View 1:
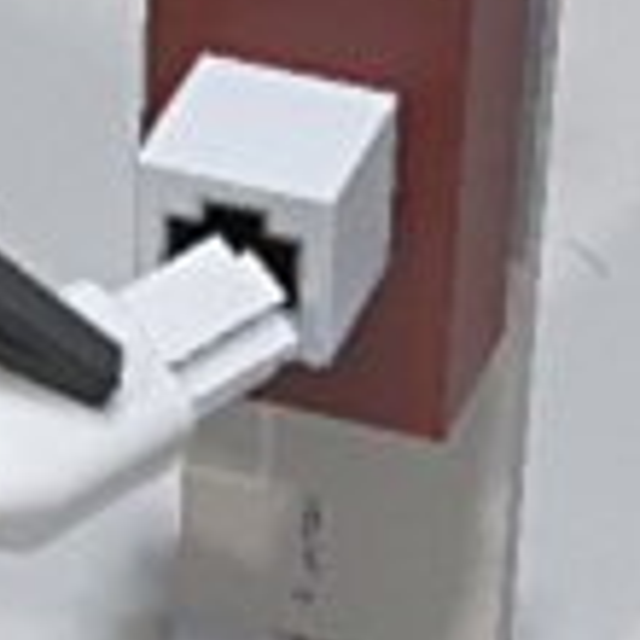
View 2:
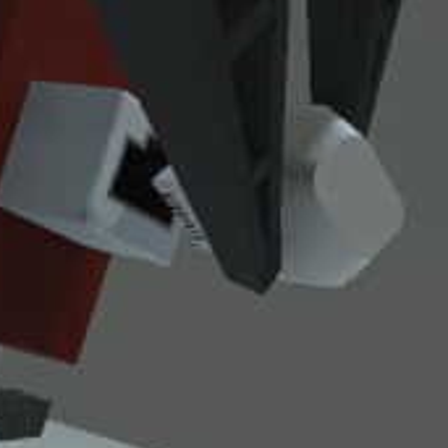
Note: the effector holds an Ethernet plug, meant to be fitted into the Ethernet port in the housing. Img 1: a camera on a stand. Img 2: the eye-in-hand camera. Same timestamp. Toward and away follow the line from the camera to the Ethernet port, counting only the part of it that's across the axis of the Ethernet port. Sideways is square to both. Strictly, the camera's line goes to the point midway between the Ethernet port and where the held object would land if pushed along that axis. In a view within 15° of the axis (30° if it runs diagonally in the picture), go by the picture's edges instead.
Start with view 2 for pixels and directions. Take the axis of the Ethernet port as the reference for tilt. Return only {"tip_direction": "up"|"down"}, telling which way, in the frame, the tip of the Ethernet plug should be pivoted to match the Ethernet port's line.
{"tip_direction": "up"}

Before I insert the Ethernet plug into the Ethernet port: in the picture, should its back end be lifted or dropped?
Dropped

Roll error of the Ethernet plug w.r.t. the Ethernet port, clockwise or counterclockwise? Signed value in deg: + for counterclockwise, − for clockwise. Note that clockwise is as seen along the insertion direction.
-29

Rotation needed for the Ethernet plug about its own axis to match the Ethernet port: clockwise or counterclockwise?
counterclockwise

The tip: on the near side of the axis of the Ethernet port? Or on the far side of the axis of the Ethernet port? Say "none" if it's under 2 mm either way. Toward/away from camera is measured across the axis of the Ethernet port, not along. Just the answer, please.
far side

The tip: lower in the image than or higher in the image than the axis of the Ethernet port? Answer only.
lower

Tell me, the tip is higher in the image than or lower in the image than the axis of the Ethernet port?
lower

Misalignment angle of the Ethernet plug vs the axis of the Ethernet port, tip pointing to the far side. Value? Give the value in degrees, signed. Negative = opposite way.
+25
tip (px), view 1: (245, 305)
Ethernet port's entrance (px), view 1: (231, 262)
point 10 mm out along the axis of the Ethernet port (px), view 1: (194, 322)
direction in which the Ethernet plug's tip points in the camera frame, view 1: [0.70, -0.47, 0.54]
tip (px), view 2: (193, 201)
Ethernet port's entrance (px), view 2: (149, 185)
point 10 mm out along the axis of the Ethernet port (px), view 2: (205, 195)
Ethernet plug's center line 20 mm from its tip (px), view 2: (267, 200)
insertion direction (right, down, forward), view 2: [-0.82, -0.28, 0.49]
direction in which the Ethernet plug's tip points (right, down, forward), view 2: [-0.54, -0.22, 0.82]
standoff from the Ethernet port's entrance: 6 mm
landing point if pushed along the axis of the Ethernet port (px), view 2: (163, 195)
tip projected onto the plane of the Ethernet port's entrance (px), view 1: (265, 272)
